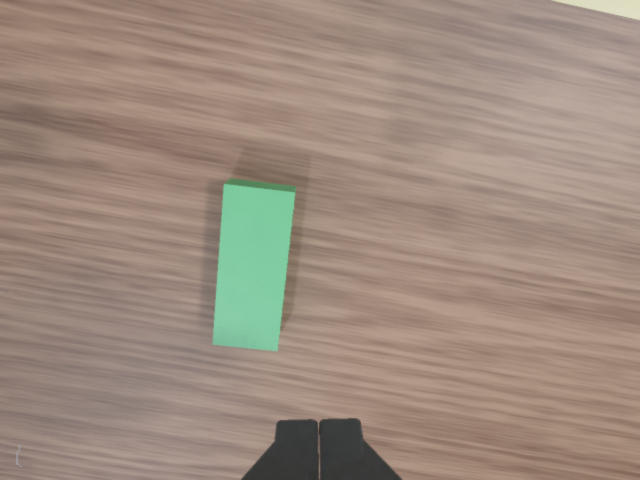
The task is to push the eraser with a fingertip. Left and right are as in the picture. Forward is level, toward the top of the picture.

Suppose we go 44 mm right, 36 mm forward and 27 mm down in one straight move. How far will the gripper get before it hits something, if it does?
All the way
